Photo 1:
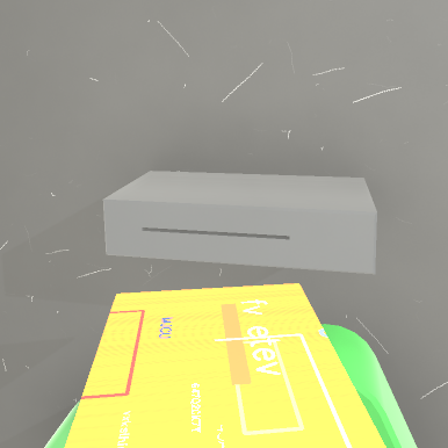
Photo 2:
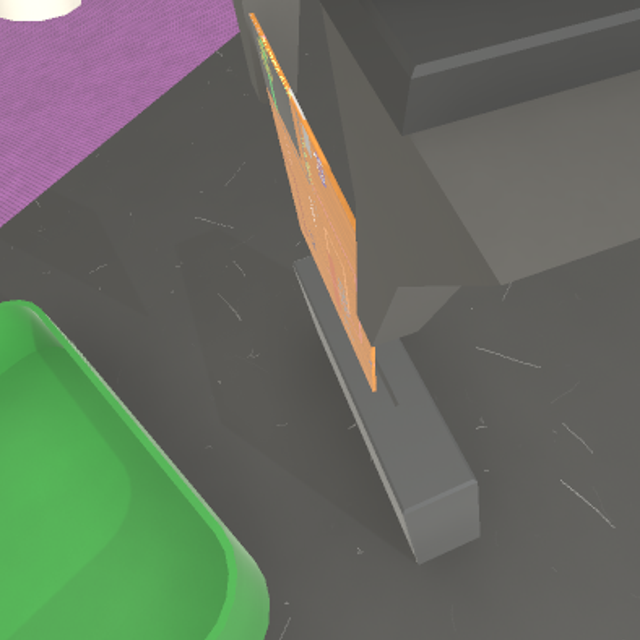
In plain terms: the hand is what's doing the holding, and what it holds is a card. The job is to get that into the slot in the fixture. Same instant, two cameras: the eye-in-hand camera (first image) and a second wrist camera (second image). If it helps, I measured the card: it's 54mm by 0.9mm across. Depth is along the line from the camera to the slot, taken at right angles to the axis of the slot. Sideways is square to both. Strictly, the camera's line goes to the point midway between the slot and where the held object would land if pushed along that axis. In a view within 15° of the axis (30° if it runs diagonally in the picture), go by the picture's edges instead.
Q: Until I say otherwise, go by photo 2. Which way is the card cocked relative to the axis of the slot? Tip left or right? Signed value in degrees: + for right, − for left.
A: -3

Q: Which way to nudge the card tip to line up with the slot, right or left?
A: right

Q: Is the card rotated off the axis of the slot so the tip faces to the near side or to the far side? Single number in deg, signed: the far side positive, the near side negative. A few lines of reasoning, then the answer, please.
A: If it were straight, the card would be seen about 37° from end-on
It's seen about 21° from end-on
Its rear end leans 37 - 21 = 16° to the near side, so its tip points to the far side
Answer: 16

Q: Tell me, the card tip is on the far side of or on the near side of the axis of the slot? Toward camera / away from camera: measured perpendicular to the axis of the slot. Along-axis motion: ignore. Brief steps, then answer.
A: Photo 2: tip at [335, 304], slot at [363, 336]
Photo 1: tip at [209, 289], slot at [213, 233]
Let g be the gap along the axis, d the offset away from photo 2's camera, and s the offset to the right in photo 2
s ≈ -5.2 mm
In photo 2 it looks 10.7 mm out along the axis: 0.56 g + 0.83 d + 0.02 s = 10.7
In photo 1 it looks 8.1 mm across the axis (right is positive): -0.91 d - 0.42 s = 8.1
Solving: g = 28.9 mm, d = -6.5 mm
Answer: near side
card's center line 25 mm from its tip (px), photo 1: [214, 338]
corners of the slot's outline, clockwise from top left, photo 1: [144, 227], [286, 235], [286, 239], [144, 230]
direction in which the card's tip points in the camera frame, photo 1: [-0.09, -0.12, 0.99]
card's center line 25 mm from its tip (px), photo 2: [329, 269]
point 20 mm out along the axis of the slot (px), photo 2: [353, 300]
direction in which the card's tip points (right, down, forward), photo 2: [0.08, 0.44, 0.89]
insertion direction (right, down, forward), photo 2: [0.20, 0.65, 0.73]
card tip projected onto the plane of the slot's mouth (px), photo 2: [352, 357]
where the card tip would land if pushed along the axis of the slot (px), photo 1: [229, 250]
